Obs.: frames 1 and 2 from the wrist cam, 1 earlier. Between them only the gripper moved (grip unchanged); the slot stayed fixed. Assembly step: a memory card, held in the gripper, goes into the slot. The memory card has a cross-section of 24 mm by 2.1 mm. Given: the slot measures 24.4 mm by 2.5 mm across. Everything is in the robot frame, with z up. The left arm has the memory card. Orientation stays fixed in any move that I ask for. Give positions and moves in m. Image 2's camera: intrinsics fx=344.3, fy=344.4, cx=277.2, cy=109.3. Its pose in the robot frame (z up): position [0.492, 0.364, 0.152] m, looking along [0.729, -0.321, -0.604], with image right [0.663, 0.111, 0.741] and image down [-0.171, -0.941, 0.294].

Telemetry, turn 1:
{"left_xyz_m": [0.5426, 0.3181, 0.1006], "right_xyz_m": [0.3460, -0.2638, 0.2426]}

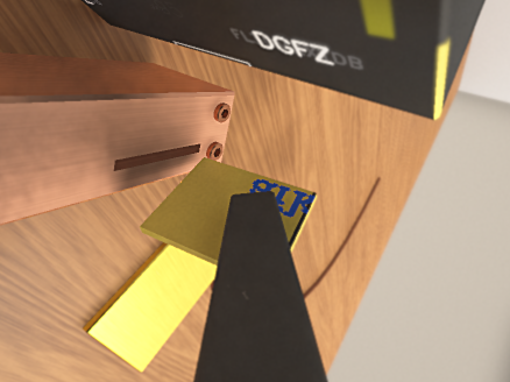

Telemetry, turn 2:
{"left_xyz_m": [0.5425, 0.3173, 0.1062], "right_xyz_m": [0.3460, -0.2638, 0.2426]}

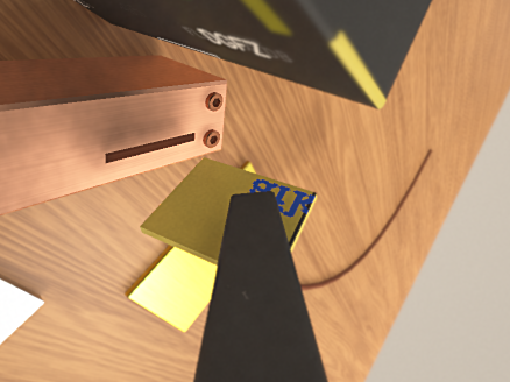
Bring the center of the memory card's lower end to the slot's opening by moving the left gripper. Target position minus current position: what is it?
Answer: [0.0003, 0.0078, -0.0101]
